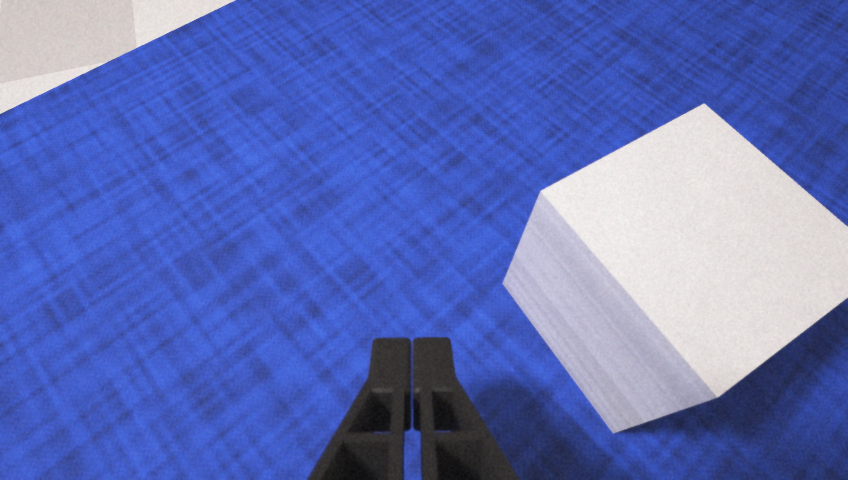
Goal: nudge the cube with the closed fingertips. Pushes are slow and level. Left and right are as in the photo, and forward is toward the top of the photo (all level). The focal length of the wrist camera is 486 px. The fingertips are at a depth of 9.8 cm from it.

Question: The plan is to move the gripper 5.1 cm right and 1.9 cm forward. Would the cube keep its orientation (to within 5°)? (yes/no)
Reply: yes

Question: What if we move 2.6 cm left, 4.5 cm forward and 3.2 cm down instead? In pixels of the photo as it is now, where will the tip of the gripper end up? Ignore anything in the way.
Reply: [326, 234]

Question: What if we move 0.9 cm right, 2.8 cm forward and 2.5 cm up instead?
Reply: [463, 167]

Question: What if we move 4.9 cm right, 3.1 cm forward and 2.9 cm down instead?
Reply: [586, 277]

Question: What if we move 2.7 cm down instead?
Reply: [412, 384]

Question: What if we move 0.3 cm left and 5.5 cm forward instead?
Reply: [402, 143]
